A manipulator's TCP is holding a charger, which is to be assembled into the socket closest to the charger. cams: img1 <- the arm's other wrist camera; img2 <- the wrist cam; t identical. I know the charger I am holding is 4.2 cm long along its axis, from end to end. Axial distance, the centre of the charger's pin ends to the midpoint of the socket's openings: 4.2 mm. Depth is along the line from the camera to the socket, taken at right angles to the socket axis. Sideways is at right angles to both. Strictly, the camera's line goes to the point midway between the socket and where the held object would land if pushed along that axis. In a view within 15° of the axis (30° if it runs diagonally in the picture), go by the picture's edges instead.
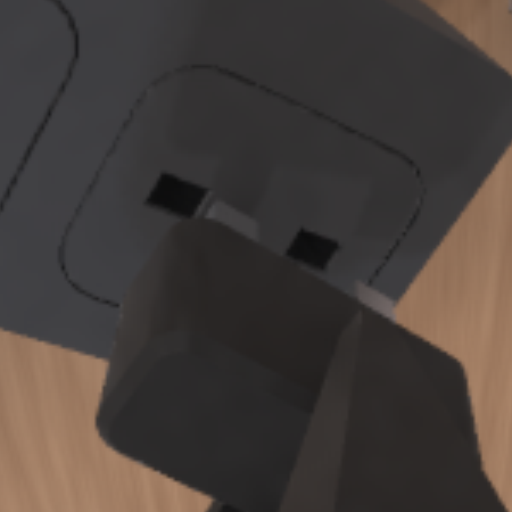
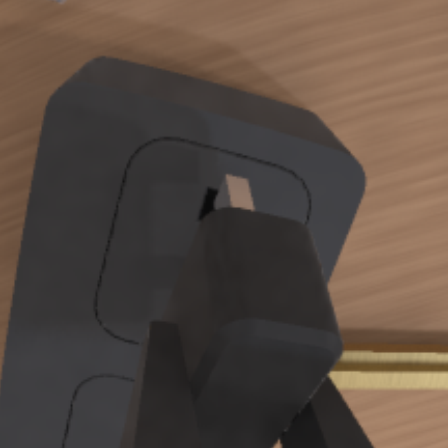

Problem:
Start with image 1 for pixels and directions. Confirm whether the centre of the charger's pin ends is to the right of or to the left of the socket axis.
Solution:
right
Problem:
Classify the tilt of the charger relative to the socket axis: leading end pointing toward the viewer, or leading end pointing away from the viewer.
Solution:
away
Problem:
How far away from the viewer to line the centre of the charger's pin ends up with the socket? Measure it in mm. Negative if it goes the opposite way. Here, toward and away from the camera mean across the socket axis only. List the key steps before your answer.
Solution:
Image 1: leading end at (299, 259), socket at (248, 225)
Image 2: leading end at (210, 235), socket at (198, 258)
Let g be the gap along the axis, d the offset away from image 1's camera, and s the offset to the right in image 1
s ≈ 3.6 mm
In image 1 it looks 7.3 mm out along the axis: 0.57 g + 0.82 d - 0.02 s = 7.3
In image 2 it looks -4.4 mm out along the axis: 0.41 g - 0.58 d - 0.71 s = -4.4
Solving: g = 4.1 mm, d = 6.1 mm
Final answer: -6.1
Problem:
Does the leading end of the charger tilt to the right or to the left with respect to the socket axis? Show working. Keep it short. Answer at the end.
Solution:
Leading end at (299, 259)
30 mm back along its center line: (299, 400)
If it were straight, that would be at (381, 400)
The difference has a component of 72.1 px to the left
At about 8.89 px/mm, that's 72.1 / 8.89 = 8.1 mm
Its tail end leans asin(8.1 / 30) = 16° that way, so its leading end points to the right
Final answer: right
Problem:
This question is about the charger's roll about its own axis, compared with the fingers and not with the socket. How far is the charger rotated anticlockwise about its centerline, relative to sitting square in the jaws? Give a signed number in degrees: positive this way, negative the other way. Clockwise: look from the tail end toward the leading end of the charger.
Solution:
0
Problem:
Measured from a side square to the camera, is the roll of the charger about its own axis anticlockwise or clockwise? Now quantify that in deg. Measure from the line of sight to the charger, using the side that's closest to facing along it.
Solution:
clockwise, 34°
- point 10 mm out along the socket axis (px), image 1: (270, 264)
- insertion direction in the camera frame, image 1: [-0.27, -0.63, 0.73]
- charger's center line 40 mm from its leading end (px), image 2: (233, 413)
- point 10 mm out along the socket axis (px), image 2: (199, 281)
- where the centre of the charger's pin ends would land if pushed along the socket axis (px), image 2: (210, 226)
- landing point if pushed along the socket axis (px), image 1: (290, 243)
